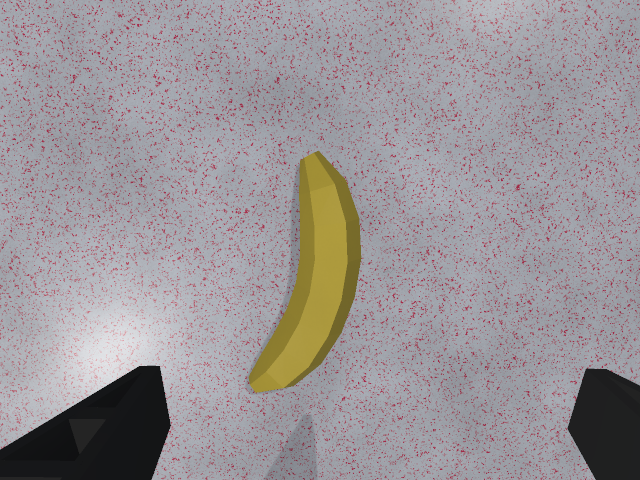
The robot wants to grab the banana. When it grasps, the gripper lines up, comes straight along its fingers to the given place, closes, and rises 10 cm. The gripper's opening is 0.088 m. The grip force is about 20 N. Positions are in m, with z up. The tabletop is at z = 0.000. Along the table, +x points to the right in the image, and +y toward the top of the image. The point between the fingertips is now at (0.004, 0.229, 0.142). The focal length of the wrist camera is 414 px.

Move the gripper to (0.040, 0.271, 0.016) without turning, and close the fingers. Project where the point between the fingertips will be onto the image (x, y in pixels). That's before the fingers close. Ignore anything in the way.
(416, 190)

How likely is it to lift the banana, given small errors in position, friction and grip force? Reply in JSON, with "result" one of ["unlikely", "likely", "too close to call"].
{"result": "unlikely"}
